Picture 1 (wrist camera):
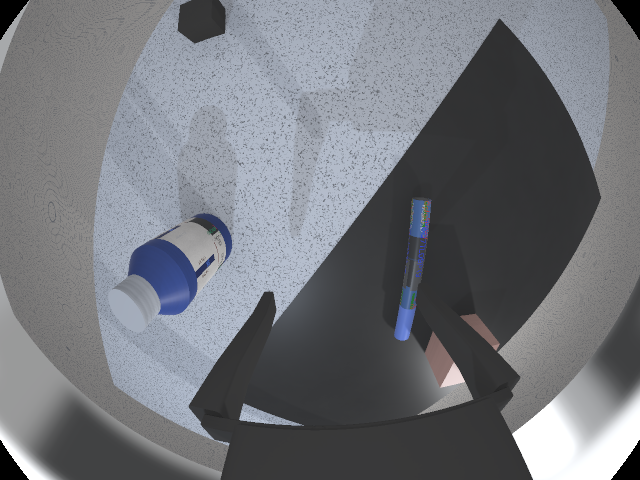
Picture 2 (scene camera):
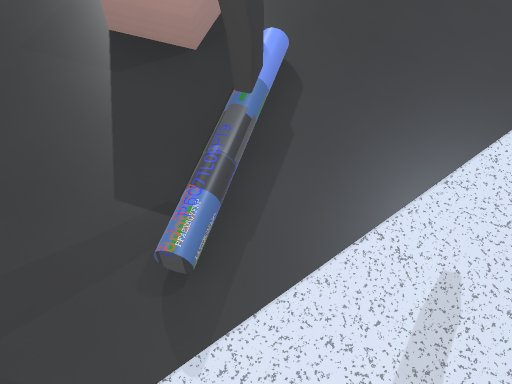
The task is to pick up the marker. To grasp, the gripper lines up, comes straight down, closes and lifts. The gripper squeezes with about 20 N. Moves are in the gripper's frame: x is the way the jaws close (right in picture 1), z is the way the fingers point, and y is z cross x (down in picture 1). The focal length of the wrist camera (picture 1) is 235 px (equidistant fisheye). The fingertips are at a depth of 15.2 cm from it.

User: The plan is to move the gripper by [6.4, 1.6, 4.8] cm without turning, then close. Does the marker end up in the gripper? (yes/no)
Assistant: yes

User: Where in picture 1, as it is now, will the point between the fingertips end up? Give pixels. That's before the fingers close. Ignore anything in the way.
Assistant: [411, 279]

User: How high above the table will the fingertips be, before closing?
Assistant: 0.4 cm

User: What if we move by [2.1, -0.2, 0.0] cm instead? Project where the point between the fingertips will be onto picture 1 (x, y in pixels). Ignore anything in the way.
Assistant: [379, 293]

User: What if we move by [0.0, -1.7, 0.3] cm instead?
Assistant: [347, 274]

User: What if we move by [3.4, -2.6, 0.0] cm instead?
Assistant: [400, 261]
